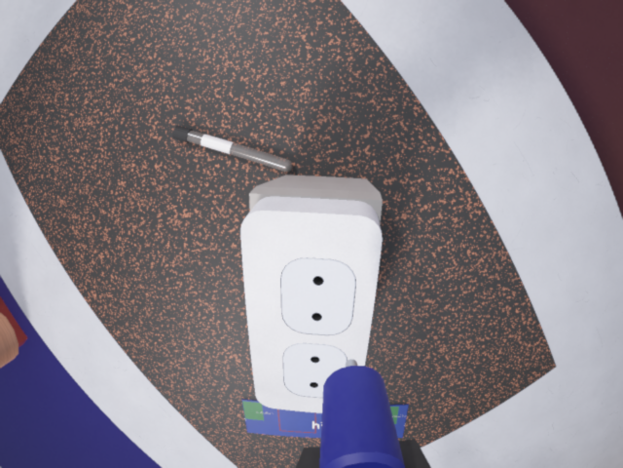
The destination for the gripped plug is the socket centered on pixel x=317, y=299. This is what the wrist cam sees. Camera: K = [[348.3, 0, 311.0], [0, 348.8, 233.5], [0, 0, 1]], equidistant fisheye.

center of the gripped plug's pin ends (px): (352, 385)
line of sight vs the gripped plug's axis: 34°
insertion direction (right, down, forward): [0.09, -0.39, 0.92]
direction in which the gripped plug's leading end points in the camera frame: [0.05, -0.15, 0.99]
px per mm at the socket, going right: 2.3
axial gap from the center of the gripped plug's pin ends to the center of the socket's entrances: 36.7 mm
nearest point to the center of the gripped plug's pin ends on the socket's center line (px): (309, 357)
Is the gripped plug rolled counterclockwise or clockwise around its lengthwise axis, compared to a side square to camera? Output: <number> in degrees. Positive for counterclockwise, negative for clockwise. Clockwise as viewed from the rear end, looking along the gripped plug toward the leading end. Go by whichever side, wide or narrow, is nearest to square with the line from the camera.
-1
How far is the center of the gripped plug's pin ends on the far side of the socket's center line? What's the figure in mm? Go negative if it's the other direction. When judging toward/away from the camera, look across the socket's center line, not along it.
13.2
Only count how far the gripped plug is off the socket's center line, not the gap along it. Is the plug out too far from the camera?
Yes
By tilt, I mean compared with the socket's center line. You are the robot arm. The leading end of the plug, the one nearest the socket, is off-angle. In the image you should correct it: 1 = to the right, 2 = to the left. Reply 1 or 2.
1
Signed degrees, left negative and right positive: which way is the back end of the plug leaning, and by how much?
+2°
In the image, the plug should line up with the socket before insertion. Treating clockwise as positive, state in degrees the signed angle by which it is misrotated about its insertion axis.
-9°
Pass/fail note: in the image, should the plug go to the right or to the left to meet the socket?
To the left
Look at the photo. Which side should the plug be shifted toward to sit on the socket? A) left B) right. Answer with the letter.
A
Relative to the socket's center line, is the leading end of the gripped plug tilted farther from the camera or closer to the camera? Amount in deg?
farther, 14°
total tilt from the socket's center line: 14°
